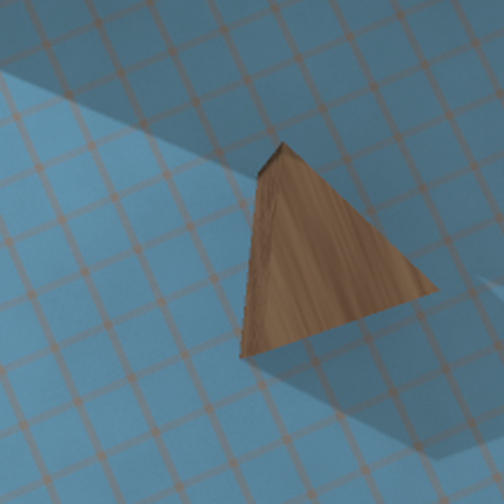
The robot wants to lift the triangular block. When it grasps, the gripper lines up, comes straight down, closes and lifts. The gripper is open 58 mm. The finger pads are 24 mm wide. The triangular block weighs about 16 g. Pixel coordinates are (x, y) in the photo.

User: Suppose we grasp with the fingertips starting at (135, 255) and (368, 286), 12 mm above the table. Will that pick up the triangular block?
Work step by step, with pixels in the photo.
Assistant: Way in: a finger hits the triangular block at (392, 246).
Answer: No.
